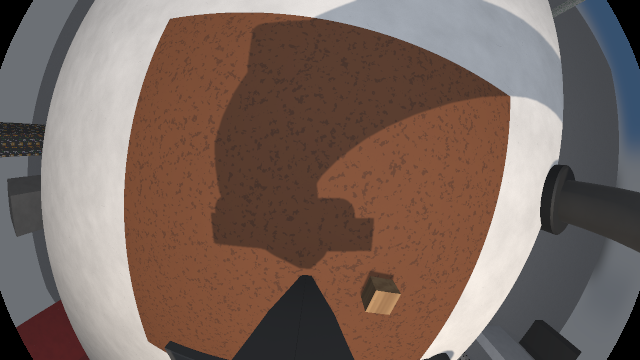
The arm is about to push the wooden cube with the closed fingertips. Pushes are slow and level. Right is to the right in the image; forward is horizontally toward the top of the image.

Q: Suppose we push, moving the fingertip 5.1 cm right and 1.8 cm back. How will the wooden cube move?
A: It slides along with almost no turn.

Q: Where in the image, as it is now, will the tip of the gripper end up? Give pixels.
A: (371, 294)

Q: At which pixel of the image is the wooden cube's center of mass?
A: (379, 295)

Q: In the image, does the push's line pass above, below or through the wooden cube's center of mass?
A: Through it
